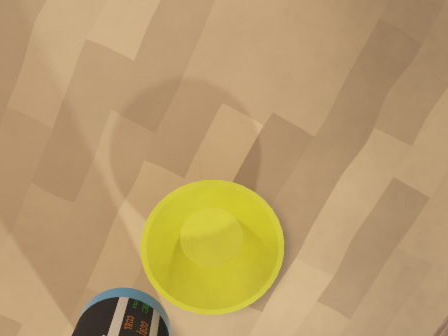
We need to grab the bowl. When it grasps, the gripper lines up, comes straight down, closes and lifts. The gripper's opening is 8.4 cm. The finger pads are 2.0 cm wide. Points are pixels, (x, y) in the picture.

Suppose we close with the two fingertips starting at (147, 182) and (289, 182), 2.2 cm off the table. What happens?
It slips out as the fingers close.
